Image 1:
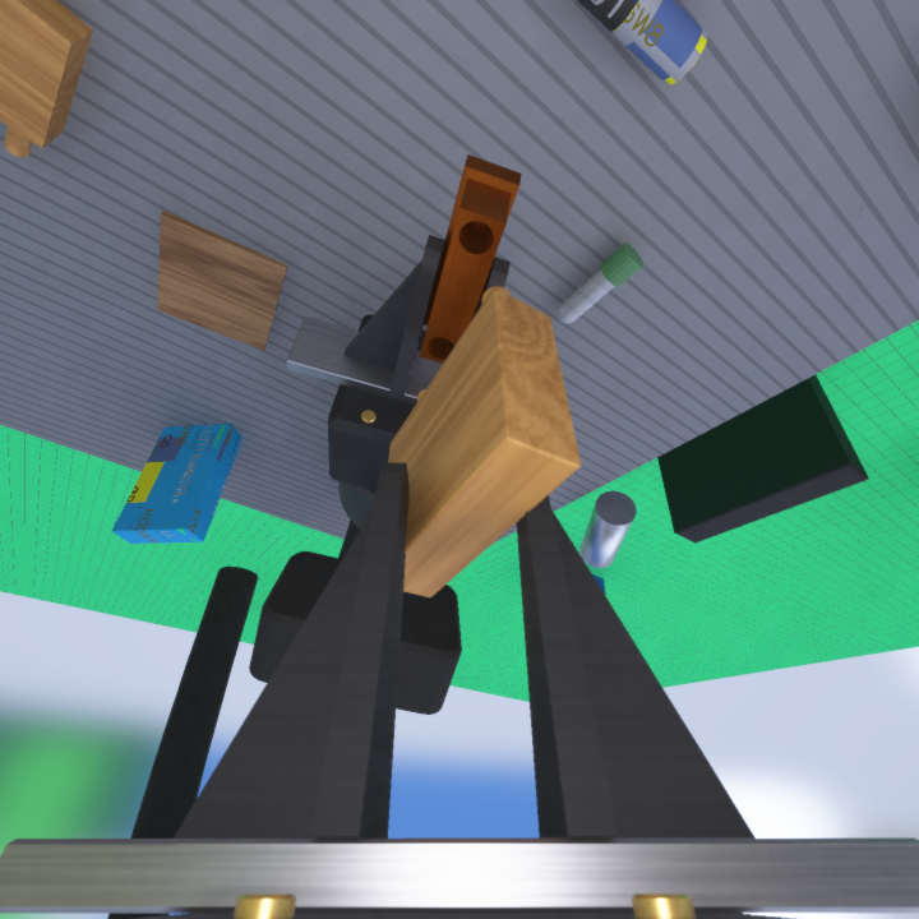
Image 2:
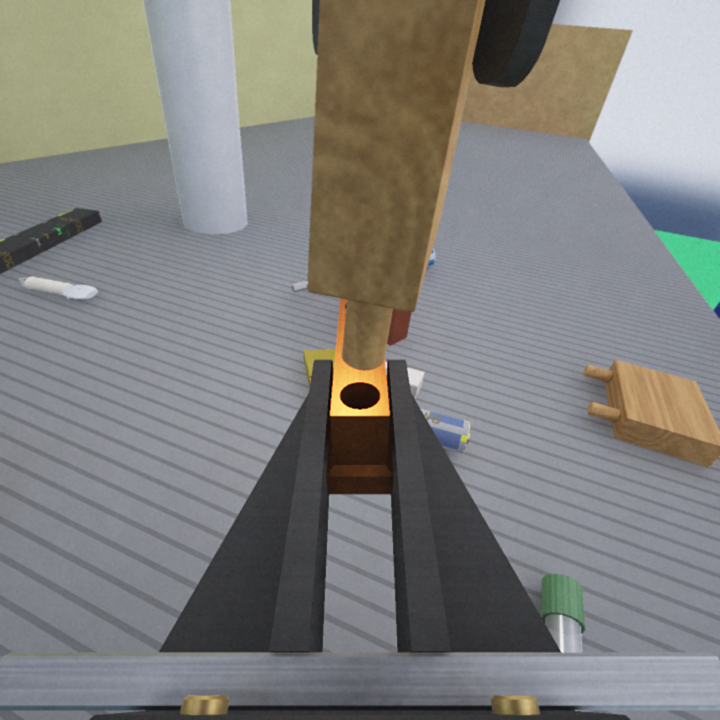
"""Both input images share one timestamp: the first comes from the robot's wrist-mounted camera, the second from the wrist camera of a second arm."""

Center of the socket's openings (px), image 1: (456, 299)
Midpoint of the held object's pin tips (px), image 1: (460, 351)
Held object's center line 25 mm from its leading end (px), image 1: (460, 421)
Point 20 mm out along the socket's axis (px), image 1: (444, 351)
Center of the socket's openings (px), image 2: (360, 343)
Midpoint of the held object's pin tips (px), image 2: (381, 318)
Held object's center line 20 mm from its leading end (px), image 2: (398, 211)
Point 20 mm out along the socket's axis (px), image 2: (360, 260)
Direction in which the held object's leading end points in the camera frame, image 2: [-0.11, 0.85, 0.52]
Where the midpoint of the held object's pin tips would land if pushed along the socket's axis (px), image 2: (380, 361)
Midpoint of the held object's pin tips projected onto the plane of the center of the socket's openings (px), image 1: (465, 324)
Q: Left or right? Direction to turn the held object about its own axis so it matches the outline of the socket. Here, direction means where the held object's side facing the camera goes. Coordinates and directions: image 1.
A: Left
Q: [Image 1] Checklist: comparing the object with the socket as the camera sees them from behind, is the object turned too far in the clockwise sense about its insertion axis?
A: Yes
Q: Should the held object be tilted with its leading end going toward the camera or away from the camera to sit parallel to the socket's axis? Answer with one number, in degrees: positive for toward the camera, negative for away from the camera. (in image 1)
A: 5.2
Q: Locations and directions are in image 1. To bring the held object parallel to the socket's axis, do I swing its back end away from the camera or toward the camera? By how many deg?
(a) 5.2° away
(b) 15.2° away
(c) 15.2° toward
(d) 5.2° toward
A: a
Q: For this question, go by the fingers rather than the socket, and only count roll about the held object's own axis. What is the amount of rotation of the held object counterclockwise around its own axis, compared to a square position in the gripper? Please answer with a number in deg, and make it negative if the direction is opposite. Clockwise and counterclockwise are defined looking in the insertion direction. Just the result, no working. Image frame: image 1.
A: -29.3
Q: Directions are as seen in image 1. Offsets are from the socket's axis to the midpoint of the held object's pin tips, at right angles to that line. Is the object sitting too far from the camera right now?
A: Yes
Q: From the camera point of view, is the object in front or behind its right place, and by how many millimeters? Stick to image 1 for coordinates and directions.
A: Behind, 7.1 mm
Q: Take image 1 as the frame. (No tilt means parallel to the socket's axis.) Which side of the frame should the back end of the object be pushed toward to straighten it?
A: Left
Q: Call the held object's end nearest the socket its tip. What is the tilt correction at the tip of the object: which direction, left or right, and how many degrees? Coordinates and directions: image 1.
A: Right, 6.9°
